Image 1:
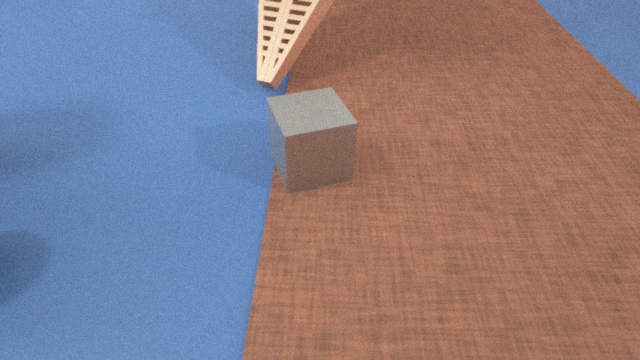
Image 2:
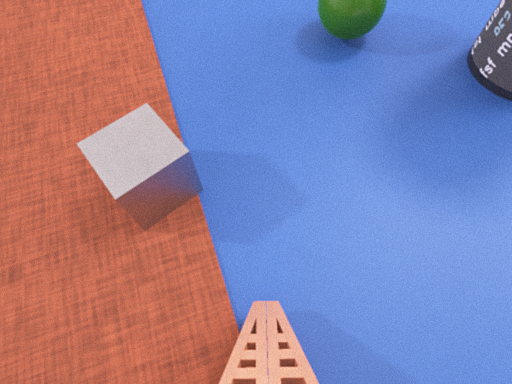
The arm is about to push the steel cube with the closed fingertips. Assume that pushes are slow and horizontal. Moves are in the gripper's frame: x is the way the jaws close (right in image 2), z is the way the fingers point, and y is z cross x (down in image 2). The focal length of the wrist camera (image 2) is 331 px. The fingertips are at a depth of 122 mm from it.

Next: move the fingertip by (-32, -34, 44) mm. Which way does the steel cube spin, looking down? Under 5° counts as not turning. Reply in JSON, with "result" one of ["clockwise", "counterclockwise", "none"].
{"result": "counterclockwise"}

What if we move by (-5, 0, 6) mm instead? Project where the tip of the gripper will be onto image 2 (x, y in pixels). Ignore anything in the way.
(251, 300)

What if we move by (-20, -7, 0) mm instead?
(210, 297)
